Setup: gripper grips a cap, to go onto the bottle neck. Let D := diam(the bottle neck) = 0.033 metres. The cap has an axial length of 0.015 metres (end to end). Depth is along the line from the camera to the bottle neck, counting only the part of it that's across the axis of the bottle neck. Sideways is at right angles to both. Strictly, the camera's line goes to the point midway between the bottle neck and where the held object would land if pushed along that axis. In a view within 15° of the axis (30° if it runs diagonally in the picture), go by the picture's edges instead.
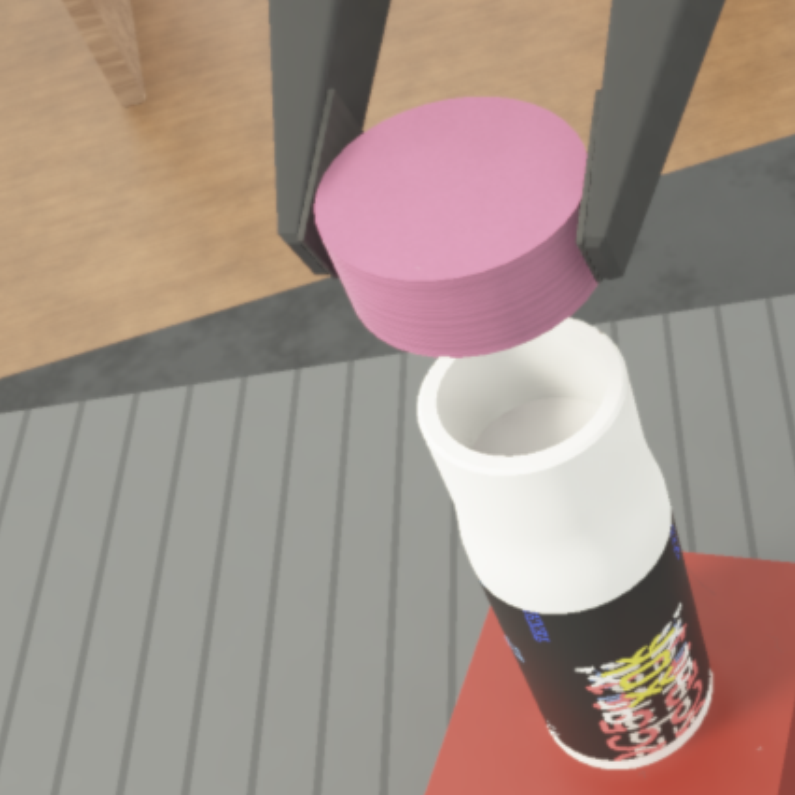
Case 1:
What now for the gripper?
It's lined up and straight, so slide it straight on.

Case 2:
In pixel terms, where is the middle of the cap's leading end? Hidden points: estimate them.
(480, 262)

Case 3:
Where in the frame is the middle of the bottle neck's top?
(522, 388)

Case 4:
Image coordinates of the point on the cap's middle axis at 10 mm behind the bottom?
(462, 210)

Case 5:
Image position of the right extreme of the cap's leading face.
(603, 225)

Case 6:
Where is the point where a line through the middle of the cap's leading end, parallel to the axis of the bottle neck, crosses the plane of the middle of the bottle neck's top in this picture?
(523, 386)
